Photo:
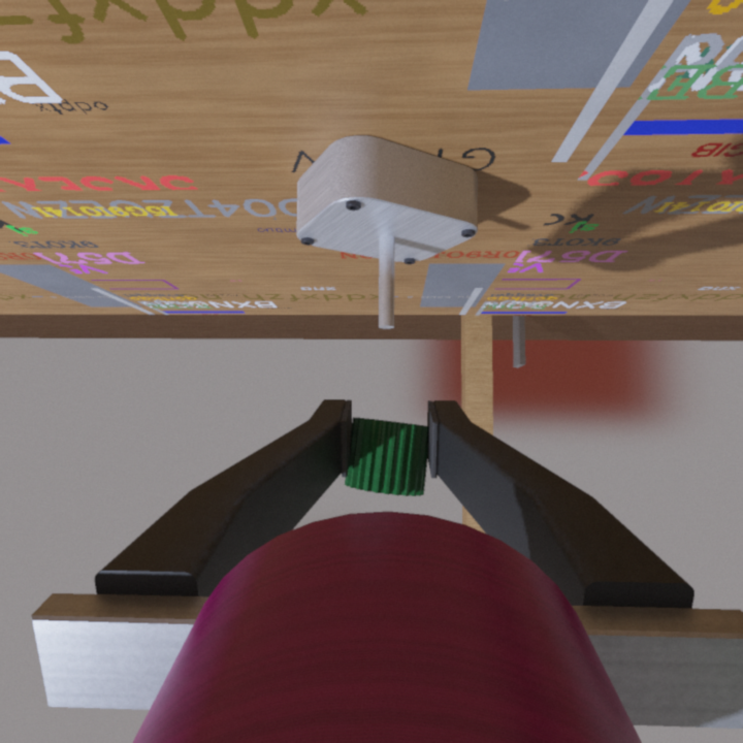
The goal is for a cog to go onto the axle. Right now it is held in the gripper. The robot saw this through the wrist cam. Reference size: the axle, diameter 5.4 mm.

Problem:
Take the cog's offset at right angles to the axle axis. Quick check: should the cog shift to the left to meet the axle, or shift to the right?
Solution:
It should shift to the left.

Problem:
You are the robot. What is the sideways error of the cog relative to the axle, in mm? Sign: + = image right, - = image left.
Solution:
+2.2 mm

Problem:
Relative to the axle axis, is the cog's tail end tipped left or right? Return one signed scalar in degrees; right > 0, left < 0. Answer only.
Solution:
-6.3

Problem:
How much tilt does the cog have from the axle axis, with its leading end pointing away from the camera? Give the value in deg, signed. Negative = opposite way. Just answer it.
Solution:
1.1

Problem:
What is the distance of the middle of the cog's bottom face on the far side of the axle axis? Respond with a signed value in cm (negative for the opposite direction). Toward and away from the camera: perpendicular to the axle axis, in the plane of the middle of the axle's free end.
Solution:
0.27

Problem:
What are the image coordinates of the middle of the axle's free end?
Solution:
[386, 327]

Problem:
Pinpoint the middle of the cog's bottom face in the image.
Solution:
[391, 422]

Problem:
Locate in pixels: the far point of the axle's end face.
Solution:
[386, 328]

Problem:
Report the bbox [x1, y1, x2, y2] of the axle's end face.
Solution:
[378, 325, 394, 328]

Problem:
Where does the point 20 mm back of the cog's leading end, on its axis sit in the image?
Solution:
[385, 480]

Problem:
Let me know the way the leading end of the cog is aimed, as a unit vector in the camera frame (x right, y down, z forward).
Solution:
[0.12, -0.99, 0.11]

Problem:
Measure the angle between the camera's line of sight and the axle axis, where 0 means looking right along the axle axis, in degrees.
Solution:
79.5°

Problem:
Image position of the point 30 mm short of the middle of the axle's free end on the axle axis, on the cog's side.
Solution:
[385, 414]

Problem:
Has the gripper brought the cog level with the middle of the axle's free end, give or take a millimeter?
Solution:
no

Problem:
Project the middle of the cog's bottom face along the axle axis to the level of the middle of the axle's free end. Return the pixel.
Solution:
[392, 328]

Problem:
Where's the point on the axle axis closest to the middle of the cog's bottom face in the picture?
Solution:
[385, 421]
